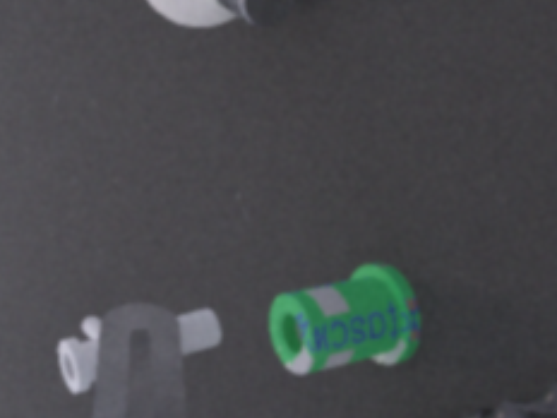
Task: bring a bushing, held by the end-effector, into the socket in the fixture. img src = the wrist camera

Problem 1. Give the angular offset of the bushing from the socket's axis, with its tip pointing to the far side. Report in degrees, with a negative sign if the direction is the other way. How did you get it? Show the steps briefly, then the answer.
Tip at (211, 326)
20 mm back along its center line: (107, 356)
If it were straight, that would be at (105, 350)
The difference has a component of 0.4 px to the near side
At about 1.8 px/mm, that's 0.4 / 1.8 = 0.2 mm
Its rear end leans asin(0.2 / 20) = 1° that way, so its tip points to the far side
Answer: +1

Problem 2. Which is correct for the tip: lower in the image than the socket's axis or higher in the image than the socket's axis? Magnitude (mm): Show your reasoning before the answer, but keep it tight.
Tip at (211, 326), socket at (289, 334)
Gap along the axis ≈ 11.9 mm
Pushed straight in, it lands at (269, 314)
Its miss has a component of 24.4 px toward the top of the picture
Scale that way ≈ 5.68 px/mm
Offset = 24.4 / 5.68 = 4.3 mm
Answer: 4.3 mm higher

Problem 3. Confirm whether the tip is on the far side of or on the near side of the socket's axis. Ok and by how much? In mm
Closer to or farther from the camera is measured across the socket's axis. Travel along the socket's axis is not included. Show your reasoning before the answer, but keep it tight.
Tip at (211, 326), socket at (289, 334)
Gap along the axis ≈ 11.9 mm
Pushed straight in, it lands at (269, 314)
Its miss has a component of 14.6 px to the far side
Scale that way ≈ 2.74 px/mm
Offset = 14.6 / 2.74 = 5.3 mm
Answer: 5.3 mm to the far side

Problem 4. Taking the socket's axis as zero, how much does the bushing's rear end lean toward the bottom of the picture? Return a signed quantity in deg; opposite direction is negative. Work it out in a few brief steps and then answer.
Tip at (211, 326)
20 mm back along its center line: (107, 356)
If it were straight, that would be at (105, 350)
The difference has a component of 6.3 px toward the bottom of the picture
At about 5.98 px/mm, that's 6.3 / 5.98 = 1.1 mm
Its rear end leans asin(1.1 / 20) = 3° that way, so its tip points toward the top of the picture
Answer: +3

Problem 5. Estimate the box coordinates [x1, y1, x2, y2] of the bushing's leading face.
[202, 308, 220, 344]

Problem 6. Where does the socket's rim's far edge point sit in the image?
(280, 336)

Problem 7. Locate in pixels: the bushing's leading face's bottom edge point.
(216, 344)

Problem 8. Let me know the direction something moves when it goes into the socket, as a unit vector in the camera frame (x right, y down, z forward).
[0.93, -0.16, 0.34]

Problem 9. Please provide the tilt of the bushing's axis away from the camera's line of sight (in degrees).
65

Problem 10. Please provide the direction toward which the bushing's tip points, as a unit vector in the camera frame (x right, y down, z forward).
[0.91, -0.21, 0.35]

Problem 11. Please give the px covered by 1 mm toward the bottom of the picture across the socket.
5.8

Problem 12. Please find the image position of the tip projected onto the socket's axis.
(229, 348)
